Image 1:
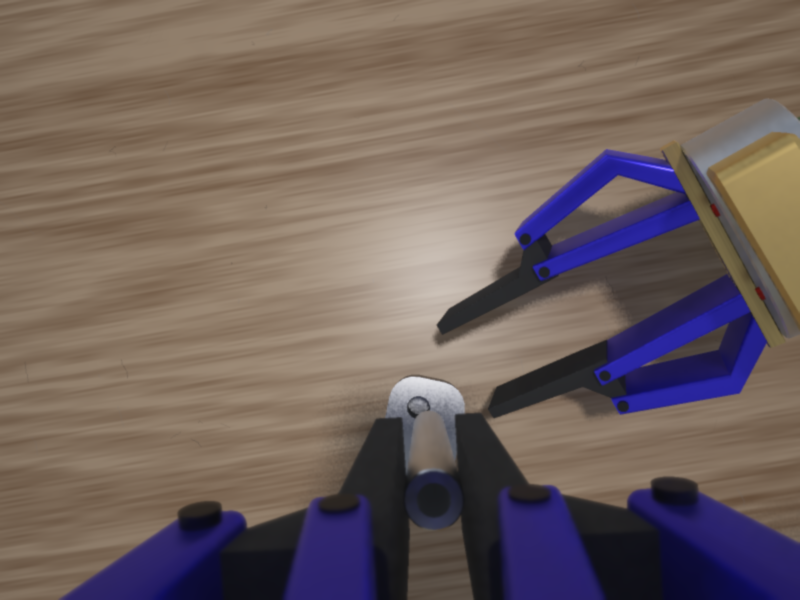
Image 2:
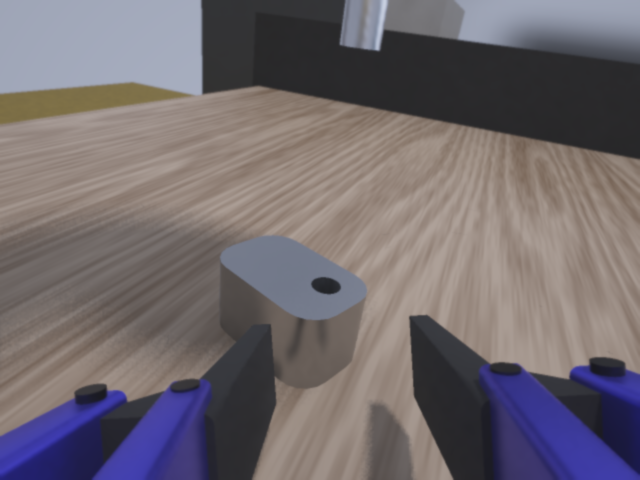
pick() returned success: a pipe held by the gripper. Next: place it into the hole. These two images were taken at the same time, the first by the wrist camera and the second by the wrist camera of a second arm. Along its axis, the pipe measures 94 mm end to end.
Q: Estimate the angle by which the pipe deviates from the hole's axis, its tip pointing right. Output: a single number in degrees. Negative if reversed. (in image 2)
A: 0.0
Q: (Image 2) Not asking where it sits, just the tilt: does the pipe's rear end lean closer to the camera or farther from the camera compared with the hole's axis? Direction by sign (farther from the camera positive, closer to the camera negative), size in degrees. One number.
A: 0.0
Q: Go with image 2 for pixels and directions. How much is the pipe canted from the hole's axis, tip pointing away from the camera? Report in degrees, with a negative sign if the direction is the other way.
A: 0.0
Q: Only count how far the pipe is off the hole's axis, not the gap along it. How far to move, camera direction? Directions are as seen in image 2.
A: 4.2 mm away from the camera.
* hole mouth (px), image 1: (418, 407)
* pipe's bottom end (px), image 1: (429, 426)
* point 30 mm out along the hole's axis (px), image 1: (417, 414)
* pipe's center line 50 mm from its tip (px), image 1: (430, 453)
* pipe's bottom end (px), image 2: (359, 47)
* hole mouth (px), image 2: (326, 285)
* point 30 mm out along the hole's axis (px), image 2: (338, 205)
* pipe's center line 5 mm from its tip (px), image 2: (363, 25)
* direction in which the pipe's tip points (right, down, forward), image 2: [-0.12, 0.88, 0.46]
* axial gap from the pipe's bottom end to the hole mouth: 74.9 mm
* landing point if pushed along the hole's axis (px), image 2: (322, 292)
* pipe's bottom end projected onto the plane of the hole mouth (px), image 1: (427, 404)
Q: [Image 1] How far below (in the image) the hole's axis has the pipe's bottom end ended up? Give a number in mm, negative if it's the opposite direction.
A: -1.2
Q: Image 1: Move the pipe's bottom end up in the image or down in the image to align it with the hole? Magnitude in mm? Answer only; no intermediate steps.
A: down, 1.2 mm
